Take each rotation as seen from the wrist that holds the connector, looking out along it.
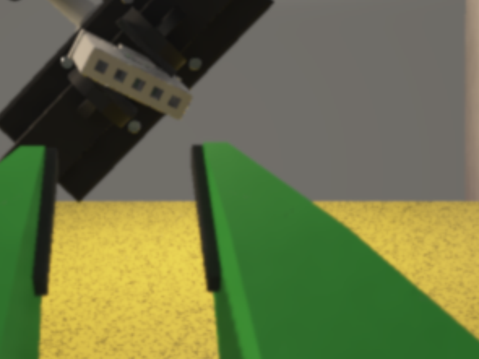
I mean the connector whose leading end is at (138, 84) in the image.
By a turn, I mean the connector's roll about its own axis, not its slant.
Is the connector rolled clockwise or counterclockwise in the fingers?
clockwise

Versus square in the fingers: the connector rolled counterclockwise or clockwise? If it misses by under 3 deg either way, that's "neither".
clockwise
